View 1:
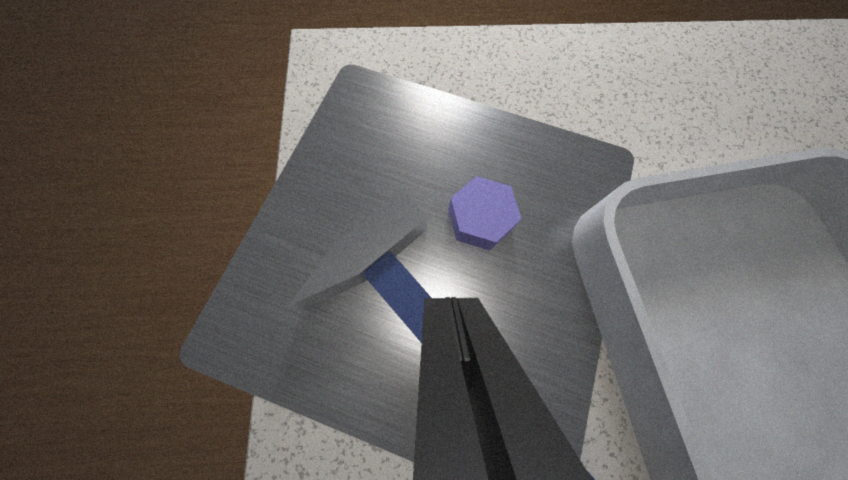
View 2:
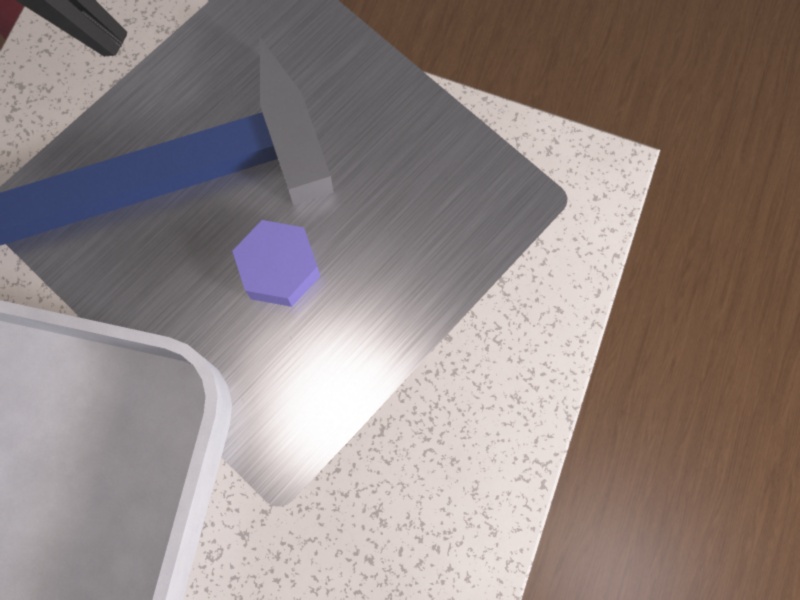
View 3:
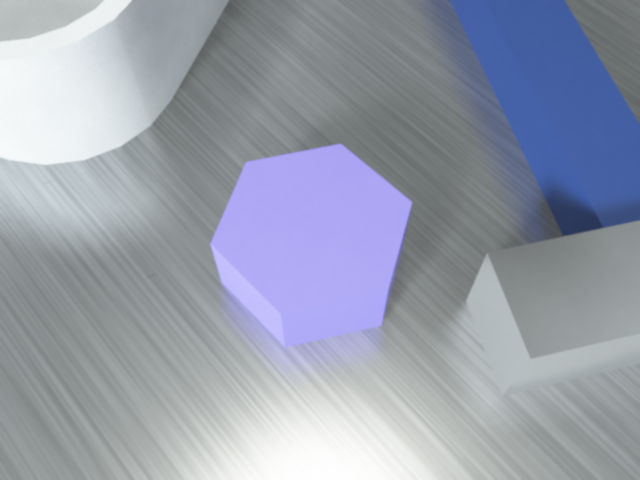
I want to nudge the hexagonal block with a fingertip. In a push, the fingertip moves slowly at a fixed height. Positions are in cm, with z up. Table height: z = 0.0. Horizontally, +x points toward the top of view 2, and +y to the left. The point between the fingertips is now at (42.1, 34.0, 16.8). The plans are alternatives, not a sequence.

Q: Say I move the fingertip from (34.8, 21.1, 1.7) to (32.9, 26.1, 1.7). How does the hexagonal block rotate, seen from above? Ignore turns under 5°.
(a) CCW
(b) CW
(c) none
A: b

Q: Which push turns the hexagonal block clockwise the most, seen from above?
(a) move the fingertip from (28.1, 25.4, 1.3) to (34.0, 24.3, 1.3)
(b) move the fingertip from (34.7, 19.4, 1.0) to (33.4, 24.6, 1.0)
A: (b)

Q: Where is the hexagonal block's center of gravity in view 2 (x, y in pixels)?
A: (277, 263)

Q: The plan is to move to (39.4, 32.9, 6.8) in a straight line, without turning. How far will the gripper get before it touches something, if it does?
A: All the way
